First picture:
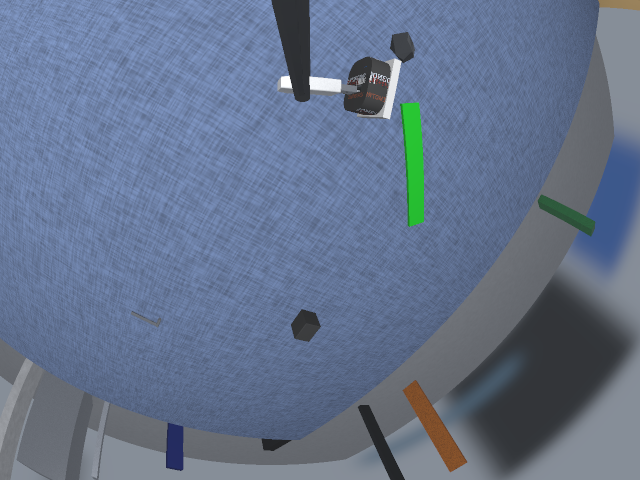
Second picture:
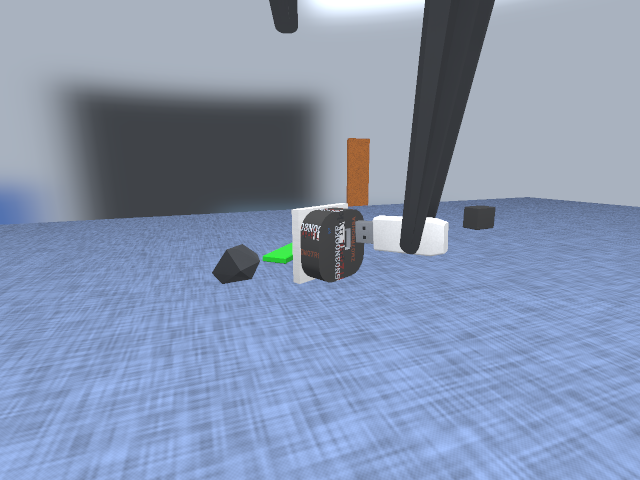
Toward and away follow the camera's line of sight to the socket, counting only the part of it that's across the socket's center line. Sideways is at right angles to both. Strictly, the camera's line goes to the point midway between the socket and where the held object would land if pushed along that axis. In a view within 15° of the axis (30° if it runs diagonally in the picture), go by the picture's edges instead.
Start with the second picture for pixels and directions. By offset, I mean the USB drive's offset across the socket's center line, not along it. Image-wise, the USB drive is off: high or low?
High

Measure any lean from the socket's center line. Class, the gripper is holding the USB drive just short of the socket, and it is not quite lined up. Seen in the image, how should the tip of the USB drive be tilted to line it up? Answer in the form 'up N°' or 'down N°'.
up 4°

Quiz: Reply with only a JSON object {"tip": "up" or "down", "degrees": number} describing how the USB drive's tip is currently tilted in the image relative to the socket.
{"tip": "down", "degrees": 4}

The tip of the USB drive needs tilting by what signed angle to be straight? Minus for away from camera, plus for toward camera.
-7°

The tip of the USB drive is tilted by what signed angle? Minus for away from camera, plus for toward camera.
+7°

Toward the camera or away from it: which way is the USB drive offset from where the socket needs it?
Away

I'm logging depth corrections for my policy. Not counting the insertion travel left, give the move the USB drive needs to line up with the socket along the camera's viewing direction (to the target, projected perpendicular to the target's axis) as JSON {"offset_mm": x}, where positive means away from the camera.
{"offset_mm": -1.7}

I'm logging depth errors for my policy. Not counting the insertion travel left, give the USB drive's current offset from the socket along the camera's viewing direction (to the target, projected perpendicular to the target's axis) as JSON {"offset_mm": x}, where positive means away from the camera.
{"offset_mm": 1.7}

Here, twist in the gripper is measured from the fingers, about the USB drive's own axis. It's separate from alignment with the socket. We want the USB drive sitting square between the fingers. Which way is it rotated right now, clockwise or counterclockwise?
Right now it's rotated clockwise, by 25°.

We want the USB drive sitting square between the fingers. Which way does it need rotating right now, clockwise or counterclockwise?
It needs rotating counterclockwise, by 25°.

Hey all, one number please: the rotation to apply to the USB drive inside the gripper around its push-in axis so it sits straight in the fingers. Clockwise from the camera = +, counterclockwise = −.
-25°
